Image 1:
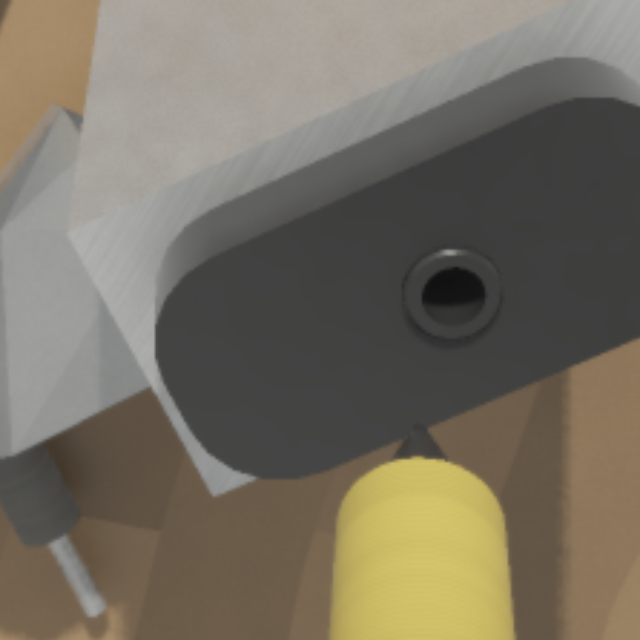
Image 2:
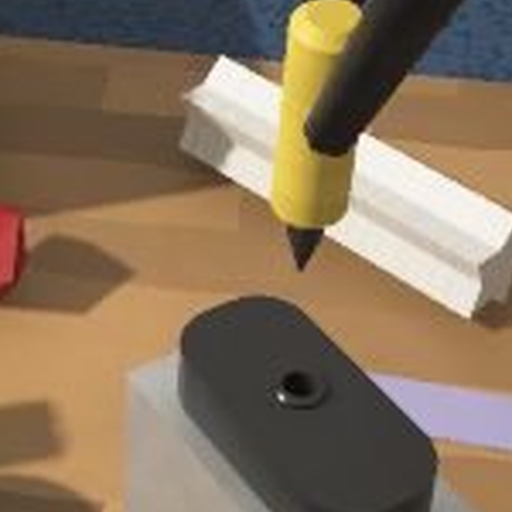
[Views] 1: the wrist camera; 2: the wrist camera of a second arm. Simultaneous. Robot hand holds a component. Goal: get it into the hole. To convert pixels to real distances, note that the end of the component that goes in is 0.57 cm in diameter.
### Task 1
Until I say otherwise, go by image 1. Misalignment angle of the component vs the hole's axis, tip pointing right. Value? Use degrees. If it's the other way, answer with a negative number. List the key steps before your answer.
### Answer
Tip at (419, 428)
20 mm back along its center line: (420, 567)
If it were straight, that would be at (451, 566)
The difference has a component of 29.9 px left
At about 14.66 px/mm, that's 29.9 / 14.66 = 2.0 mm
Its tail end leans asin(2.0 / 20) = 6° that way, so its tip points right
So: 6
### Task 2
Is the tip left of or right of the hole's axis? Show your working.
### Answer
Tip at (419, 428), hole at (453, 296)
Gap along the axis ≈ 31.9 mm
Pushed straight in, it lands at (381, 265)
Its miss has a component of 61.4 px left
Scale that way ≈ 10.8 px/mm
Offset = 61.4 / 10.8 = 5.7 mm
So: left
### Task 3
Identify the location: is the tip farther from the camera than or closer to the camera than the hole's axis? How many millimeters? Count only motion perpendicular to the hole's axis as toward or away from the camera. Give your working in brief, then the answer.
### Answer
Image 1: tip at (419, 428), hole at (453, 296)
Image 2: tip at (300, 270), hole at (299, 384)
Let g be the gap along the axis, d the offset away from image 1's camera, and s the offset to the right in image 1
s ≈ -5.7 mm
In image 1 it looks 9.0 mm out along the axis: 0.43 g + 0.9 d + 0.03 s = 9.0
In image 2 it looks 17.6 mm out along the axis: 0.71 g + 0.35 d + 0.61 s = 17.6
Solving: g = 32.3 mm, d = -5.2 mm
So: closer, 5.2 mm
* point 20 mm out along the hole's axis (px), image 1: (483, 395)
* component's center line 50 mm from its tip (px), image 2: (332, 24)
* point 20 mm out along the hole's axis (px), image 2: (307, 296)
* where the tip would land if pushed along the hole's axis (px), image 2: (287, 414)
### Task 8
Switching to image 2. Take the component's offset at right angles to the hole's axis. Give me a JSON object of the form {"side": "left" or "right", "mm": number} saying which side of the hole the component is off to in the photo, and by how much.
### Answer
{"side": "left", "mm": 1.6}
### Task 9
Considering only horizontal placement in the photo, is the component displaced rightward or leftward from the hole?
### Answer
It's displaced leftward.
